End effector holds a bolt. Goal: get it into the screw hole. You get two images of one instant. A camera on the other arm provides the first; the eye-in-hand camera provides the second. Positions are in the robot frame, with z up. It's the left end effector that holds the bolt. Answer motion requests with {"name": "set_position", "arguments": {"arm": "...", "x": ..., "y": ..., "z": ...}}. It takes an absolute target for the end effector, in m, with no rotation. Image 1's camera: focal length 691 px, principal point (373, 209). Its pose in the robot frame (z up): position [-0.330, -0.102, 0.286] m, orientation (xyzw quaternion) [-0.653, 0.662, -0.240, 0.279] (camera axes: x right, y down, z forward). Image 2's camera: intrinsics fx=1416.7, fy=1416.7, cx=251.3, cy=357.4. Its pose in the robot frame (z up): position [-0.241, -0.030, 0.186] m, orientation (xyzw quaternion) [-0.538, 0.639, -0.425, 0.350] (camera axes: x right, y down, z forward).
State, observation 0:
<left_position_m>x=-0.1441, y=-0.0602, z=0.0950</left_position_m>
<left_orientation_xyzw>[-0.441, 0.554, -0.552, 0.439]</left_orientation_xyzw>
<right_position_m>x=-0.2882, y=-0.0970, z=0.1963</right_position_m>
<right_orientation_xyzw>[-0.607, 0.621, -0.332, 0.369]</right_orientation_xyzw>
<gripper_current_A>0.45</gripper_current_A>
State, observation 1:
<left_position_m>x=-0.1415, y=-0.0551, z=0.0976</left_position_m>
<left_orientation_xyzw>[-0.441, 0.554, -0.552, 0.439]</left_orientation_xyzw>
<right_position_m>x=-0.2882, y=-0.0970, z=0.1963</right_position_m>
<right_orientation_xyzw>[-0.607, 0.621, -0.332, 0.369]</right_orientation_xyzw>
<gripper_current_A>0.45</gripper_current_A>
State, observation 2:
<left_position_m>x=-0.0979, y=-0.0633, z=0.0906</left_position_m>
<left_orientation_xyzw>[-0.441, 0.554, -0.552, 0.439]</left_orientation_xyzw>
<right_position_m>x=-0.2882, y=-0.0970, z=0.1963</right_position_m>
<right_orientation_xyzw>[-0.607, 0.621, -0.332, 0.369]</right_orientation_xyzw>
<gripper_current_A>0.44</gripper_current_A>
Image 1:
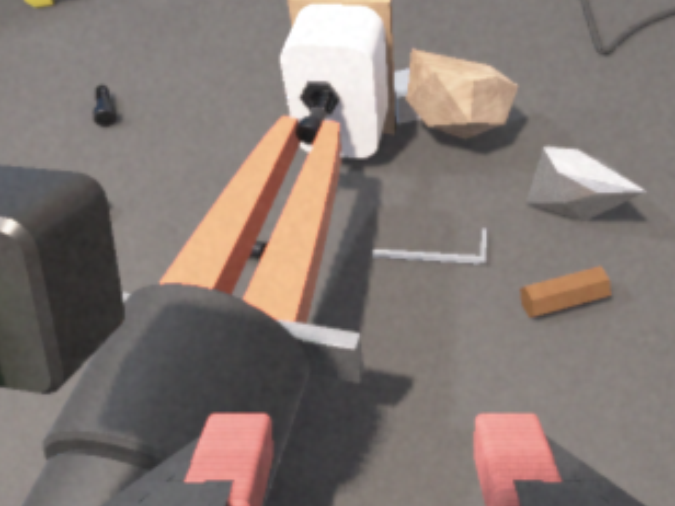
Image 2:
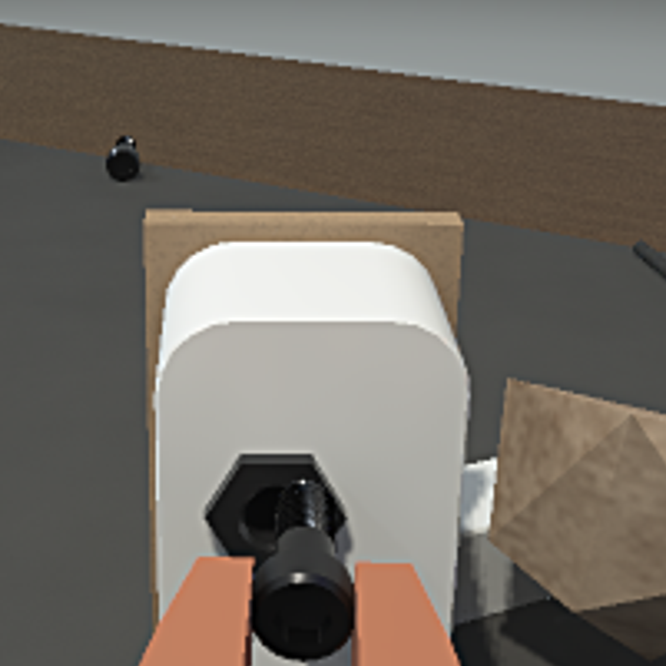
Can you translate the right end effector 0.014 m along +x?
{"name": "set_position", "arguments": {"arm": "right", "x": -0.2742, "y": -0.0970, "z": 0.1963}}
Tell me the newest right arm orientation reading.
[-0.607, 0.621, -0.332, 0.369]
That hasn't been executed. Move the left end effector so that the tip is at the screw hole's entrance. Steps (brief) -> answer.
Now at x=-0.0979, y=-0.0633, z=0.0906
Move by x=0.0010, y=0.0040, z=-0.0027
x: -0.0979 + 0.0010 = -0.0969
y: -0.0633 + 0.0040 = -0.0593
z: 0.0906 - 0.0027 = 0.0879
Answer: {"name": "set_position", "arguments": {"arm": "left", "x": -0.0969, "y": -0.0593, "z": 0.0879}}
